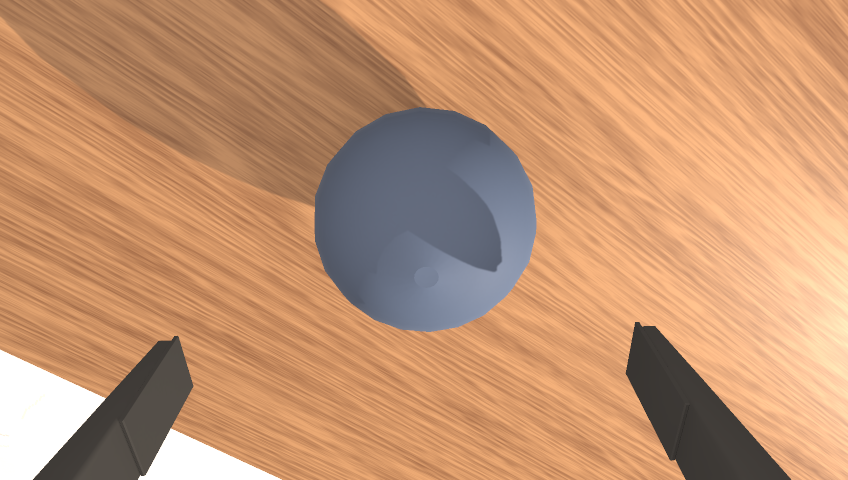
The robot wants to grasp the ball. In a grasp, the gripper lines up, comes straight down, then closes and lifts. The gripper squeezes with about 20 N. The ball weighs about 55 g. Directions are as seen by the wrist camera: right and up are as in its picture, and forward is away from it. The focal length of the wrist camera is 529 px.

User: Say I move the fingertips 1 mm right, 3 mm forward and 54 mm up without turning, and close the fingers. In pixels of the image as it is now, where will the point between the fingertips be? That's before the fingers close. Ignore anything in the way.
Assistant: [415, 95]

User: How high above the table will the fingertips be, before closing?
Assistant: 38 mm

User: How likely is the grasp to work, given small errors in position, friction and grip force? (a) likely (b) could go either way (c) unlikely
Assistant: c
